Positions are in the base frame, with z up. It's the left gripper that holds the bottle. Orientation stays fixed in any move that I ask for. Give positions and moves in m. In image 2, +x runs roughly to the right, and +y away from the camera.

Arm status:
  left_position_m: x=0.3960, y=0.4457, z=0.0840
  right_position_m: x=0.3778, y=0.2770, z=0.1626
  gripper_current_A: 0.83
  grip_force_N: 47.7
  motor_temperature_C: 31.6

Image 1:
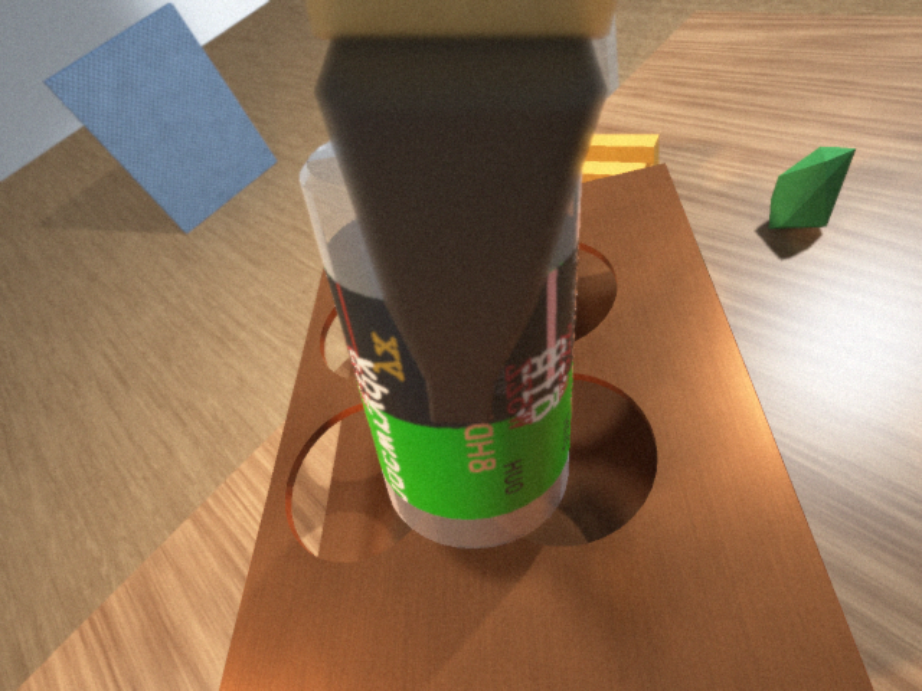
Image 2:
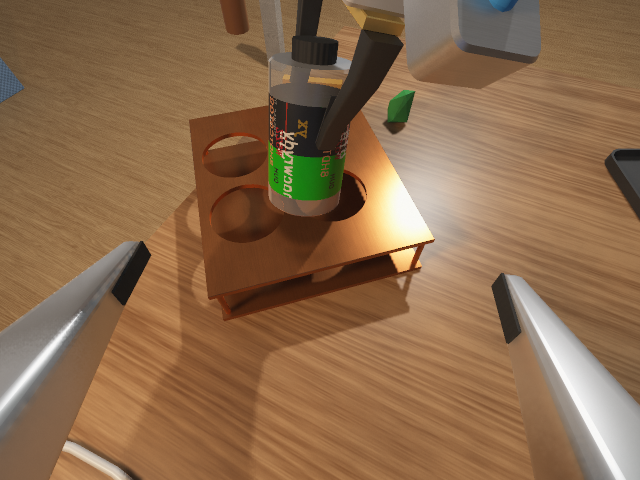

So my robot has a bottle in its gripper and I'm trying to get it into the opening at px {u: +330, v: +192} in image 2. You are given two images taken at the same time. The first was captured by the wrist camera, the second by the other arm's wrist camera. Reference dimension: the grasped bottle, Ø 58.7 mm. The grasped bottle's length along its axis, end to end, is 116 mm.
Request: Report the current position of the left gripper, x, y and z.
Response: x=0.3960, y=0.4457, z=0.0840
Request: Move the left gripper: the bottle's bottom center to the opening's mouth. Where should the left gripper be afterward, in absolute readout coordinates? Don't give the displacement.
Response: x=0.4207, y=0.4579, z=0.0726
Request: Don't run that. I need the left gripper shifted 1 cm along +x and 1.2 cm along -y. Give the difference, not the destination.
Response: x=0.0100, y=-0.0120, z=0.0000
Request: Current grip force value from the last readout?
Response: 47.7 N
